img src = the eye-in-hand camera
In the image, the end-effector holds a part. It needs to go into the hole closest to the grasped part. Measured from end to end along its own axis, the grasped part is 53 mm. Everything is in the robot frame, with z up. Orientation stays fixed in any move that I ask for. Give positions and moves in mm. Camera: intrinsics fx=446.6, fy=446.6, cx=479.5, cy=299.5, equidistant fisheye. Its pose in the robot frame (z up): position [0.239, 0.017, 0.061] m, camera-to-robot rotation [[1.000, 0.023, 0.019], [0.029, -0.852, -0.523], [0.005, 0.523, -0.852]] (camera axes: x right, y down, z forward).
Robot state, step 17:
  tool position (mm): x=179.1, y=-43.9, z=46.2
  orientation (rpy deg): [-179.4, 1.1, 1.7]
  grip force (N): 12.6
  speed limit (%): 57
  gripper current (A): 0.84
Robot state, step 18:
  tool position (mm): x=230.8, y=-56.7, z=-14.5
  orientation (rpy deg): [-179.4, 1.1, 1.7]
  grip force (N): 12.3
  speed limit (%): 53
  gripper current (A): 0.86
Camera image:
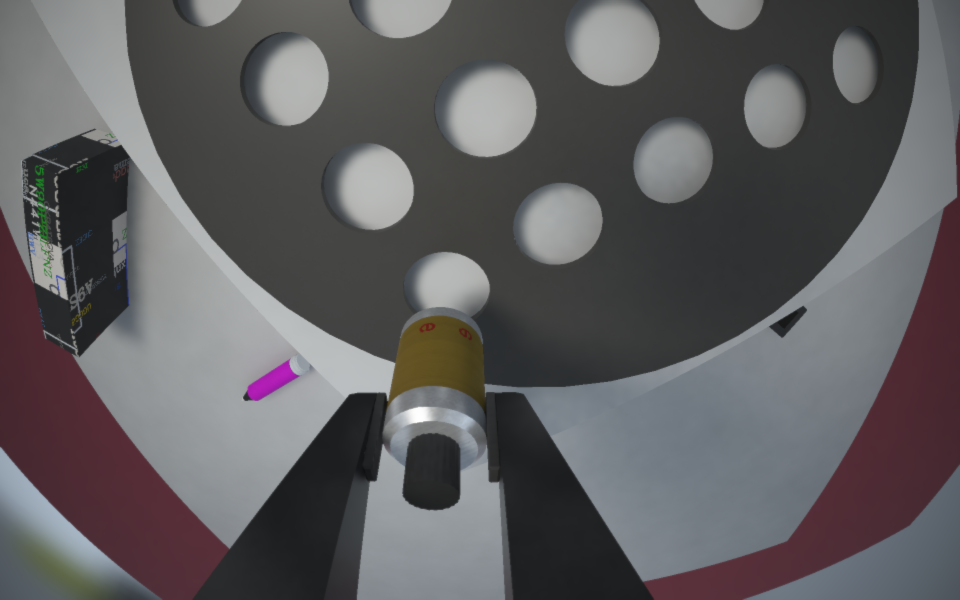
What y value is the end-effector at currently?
-56.7
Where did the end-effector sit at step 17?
x=179.1, y=-43.9, z=46.2
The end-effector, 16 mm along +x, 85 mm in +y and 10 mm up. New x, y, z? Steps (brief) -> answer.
Now at x=230.8, y=-56.7, z=-14.5
Move by x=16.0, y=85.0, z=10.0
x: 230.8 + 16.0 = 246.8
y: -56.7 + 85.0 = 28.3
z: -14.5 + 10.0 = -4.5
Answer: x=246.8, y=28.3, z=-4.5
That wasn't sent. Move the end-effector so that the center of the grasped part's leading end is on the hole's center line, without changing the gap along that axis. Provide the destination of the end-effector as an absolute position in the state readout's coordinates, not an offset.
x=230.9, y=-53.4, z=-14.5
